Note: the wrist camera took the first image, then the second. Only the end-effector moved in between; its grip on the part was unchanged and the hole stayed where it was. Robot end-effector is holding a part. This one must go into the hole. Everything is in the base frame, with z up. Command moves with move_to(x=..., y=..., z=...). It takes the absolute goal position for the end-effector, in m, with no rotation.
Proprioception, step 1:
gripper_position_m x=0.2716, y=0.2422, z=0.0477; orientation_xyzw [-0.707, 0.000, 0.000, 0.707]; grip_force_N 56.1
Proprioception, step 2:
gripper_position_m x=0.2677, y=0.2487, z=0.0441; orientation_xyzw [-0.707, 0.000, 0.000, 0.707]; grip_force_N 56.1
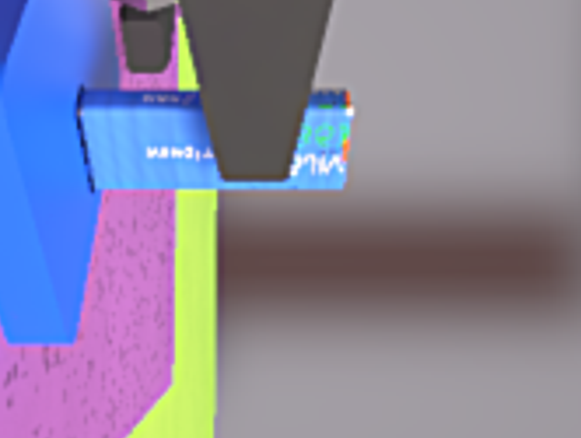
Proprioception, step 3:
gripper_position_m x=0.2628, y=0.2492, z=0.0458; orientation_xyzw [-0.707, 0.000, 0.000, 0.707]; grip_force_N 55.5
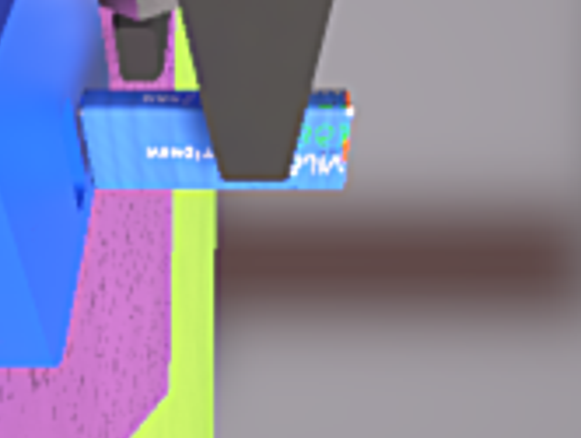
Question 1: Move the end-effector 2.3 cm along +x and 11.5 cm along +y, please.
move_to(x=0.2858, y=0.3642, z=0.0458)
